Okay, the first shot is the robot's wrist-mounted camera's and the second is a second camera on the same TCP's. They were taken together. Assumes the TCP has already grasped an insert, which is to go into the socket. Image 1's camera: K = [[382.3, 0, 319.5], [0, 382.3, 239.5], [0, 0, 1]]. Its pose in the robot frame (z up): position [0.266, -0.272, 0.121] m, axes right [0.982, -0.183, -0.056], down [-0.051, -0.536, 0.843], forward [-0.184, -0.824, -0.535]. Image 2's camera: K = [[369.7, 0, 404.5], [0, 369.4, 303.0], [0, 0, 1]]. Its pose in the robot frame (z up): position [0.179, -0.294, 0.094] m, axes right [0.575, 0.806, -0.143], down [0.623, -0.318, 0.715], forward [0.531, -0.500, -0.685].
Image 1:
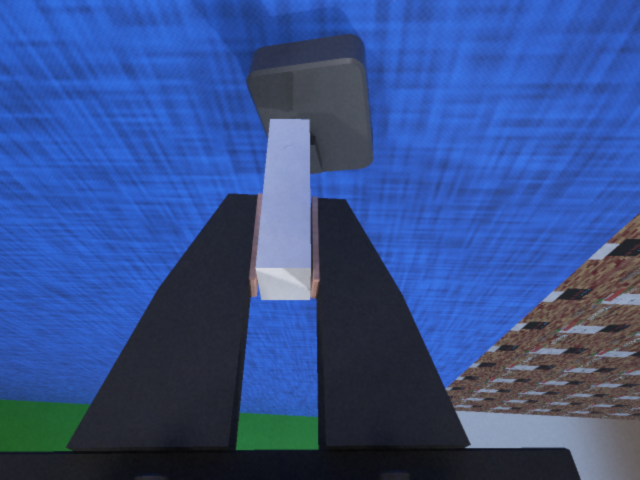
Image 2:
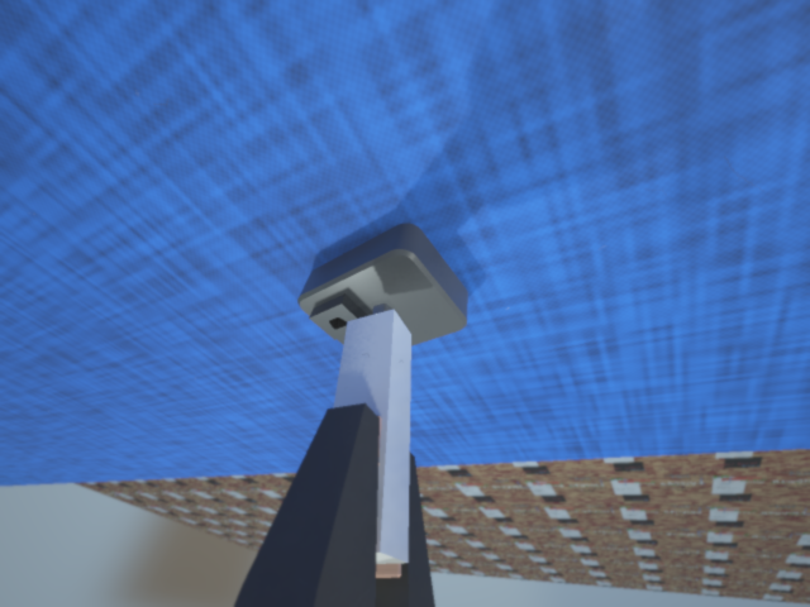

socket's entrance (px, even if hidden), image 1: (302, 161)
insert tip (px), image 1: (291, 124)
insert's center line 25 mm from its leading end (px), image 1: (289, 174)
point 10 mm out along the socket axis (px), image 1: (299, 181)
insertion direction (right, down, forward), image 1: [0.06, -0.84, 0.54]
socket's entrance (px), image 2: (337, 323)
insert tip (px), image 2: (381, 308)
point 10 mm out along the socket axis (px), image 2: (329, 347)
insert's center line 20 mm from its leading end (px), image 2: (376, 364)
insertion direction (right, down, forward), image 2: [0.14, -0.71, 0.68]
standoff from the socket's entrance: 0.8 mm
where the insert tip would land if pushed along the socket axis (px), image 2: (382, 306)
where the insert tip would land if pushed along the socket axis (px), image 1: (291, 122)

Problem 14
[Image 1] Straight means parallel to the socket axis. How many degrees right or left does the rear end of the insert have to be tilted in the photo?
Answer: 3.7° left.

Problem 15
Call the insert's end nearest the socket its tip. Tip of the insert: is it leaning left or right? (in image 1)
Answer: Left.

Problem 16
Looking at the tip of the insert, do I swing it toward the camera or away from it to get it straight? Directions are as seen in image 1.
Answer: Toward

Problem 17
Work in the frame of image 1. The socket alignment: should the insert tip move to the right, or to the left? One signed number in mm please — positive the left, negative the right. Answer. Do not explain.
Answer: -5.5

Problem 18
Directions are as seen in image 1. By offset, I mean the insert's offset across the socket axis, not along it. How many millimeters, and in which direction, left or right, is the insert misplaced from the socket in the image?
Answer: 5.5 mm, left

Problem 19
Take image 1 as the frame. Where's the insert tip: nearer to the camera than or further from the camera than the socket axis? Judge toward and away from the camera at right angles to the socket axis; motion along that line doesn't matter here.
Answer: nearer

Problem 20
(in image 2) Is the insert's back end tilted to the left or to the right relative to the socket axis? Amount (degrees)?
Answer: right, 7.1 deg

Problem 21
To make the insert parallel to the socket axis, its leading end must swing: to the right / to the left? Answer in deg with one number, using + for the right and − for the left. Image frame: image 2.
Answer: 7.1
